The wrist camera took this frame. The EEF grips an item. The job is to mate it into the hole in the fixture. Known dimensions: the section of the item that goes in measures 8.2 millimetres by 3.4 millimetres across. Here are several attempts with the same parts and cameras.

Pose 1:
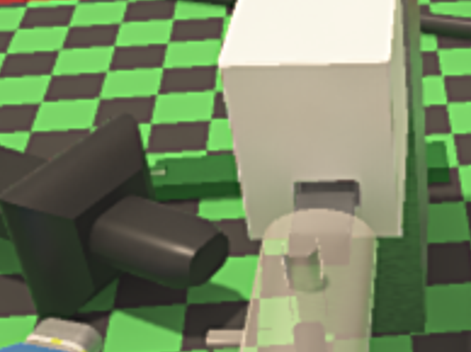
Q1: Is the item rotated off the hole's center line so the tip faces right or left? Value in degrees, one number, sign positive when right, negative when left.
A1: 0

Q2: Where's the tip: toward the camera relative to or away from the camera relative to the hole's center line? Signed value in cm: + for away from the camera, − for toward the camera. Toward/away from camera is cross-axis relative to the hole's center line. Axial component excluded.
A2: 0.0

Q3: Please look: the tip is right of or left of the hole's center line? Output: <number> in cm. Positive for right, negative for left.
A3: 0.0

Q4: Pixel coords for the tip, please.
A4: (326, 201)

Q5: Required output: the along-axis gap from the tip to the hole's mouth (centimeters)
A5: 0.1 cm

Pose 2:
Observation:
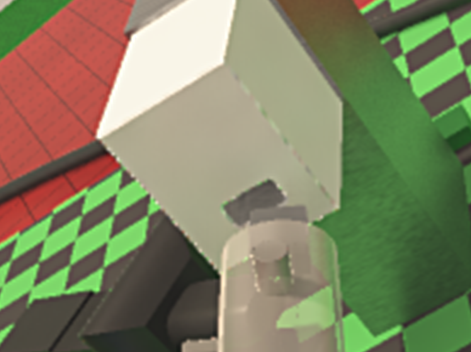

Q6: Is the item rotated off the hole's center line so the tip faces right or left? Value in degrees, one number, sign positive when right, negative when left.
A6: -3

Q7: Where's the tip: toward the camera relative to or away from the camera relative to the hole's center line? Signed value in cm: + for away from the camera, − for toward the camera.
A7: -0.3

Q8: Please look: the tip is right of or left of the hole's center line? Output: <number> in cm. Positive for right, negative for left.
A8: 0.4

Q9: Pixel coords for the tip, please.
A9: (279, 216)

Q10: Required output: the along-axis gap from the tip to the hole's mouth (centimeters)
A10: 0.8 cm

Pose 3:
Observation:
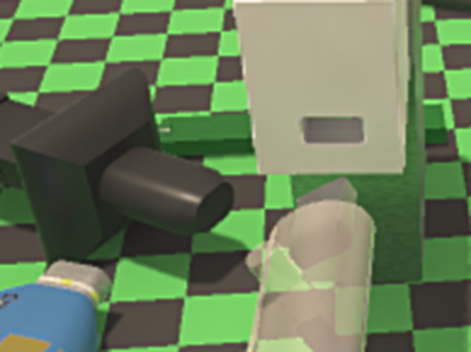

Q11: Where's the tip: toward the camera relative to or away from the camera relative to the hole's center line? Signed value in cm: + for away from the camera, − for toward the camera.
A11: 0.1

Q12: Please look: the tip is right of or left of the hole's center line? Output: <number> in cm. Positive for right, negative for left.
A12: 0.1

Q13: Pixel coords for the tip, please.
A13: (327, 194)

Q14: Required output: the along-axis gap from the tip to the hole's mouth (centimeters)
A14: 1.5 cm

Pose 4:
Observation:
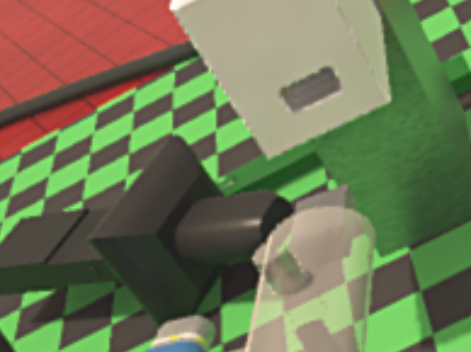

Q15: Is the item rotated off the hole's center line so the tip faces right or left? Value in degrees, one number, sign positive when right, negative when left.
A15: 5

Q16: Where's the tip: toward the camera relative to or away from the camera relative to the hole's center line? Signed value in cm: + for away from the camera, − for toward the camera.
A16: 0.4

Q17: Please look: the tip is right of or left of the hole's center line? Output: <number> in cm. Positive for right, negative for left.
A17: 0.2

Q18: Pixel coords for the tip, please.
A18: (326, 201)

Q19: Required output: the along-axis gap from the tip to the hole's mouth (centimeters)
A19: 2.7 cm

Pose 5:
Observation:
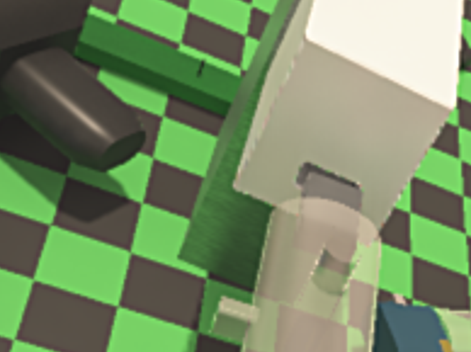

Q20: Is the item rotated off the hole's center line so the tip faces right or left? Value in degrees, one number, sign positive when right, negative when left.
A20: -1

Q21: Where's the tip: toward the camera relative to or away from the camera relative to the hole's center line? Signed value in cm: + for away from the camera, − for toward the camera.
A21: -0.4

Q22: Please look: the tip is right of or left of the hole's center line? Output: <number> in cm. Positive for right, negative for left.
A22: 0.1

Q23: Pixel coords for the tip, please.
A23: (332, 189)

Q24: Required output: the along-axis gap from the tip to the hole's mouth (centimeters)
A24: 0.7 cm

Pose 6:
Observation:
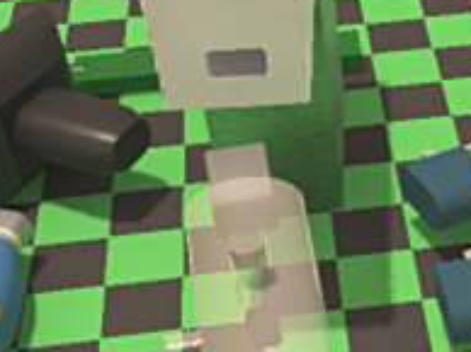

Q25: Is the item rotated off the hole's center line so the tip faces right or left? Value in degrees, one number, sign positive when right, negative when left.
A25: -10

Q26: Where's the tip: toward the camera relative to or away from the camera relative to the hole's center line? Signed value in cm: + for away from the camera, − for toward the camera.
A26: -0.2

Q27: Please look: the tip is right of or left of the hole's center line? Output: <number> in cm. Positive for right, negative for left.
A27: 0.1

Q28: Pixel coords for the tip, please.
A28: (236, 155)

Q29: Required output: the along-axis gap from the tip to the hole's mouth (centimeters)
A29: 2.6 cm
